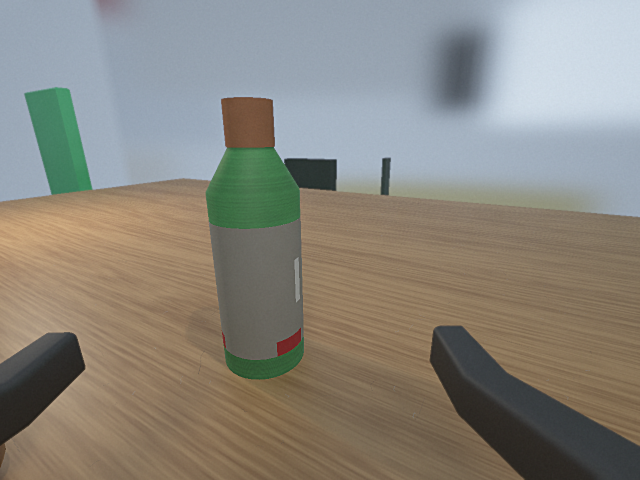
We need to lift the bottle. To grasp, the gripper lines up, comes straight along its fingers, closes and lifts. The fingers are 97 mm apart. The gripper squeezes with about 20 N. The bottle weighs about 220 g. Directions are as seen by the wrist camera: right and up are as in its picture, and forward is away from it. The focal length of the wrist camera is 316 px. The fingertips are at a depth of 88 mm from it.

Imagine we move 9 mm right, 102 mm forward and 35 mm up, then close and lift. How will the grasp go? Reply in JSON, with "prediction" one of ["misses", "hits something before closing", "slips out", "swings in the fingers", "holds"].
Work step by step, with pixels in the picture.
Open fingertips: (225, 233) and (386, 231)
Their height above the table: 90 mm
Way in: a finger hits the bottle at (218, 232).
Answer: {"prediction": "hits something before closing"}

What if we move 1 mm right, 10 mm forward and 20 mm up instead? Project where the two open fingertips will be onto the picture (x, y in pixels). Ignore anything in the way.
(109, 275) and (423, 270)

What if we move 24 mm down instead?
(80, 438) and (431, 430)

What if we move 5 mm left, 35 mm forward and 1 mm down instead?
(137, 322) and (387, 317)

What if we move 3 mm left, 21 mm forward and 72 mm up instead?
(119, 120) and (400, 118)

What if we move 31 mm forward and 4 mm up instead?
(144, 312) and (402, 308)

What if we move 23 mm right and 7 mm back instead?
(153, 362) and (531, 354)

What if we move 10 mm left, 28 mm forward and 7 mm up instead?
(111, 305) and (376, 301)
